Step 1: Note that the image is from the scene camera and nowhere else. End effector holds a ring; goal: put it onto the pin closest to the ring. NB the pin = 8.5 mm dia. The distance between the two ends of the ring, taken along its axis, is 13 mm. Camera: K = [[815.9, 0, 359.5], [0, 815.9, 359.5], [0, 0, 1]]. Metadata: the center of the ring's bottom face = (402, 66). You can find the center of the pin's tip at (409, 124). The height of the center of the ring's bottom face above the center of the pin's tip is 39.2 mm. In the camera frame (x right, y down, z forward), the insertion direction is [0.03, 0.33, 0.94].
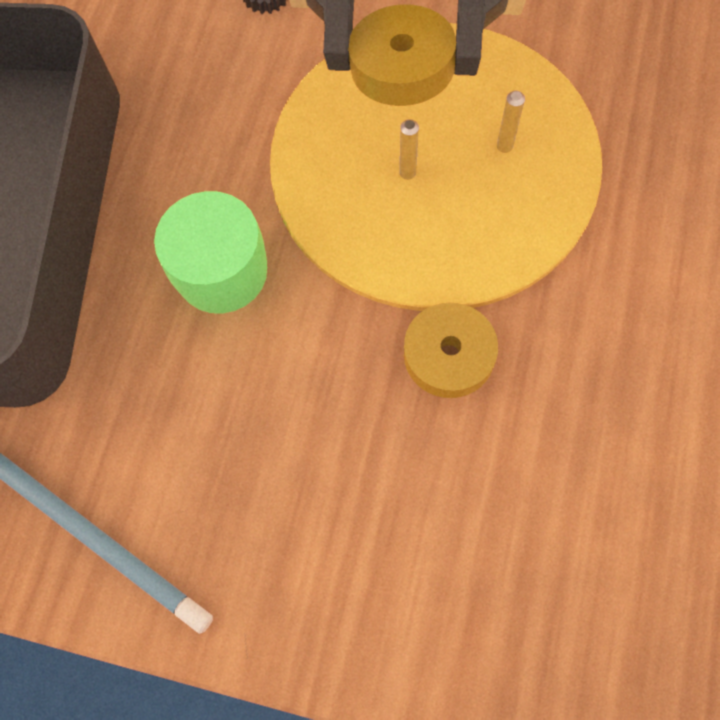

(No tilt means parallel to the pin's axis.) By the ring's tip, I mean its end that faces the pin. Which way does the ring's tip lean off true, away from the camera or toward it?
Toward

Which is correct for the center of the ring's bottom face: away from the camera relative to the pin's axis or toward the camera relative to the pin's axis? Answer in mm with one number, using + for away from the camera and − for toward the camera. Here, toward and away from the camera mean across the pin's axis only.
0

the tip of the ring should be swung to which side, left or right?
left

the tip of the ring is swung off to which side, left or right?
right

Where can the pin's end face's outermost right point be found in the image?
(415, 124)

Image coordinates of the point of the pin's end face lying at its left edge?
(404, 124)

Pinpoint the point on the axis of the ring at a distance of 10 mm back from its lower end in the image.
(402, 47)

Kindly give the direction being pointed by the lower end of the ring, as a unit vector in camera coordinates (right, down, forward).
[0.07, 0.43, 0.90]

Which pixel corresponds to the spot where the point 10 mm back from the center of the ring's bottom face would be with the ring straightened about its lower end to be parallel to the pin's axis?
(403, 50)

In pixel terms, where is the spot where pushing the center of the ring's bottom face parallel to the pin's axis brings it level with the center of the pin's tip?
(401, 123)
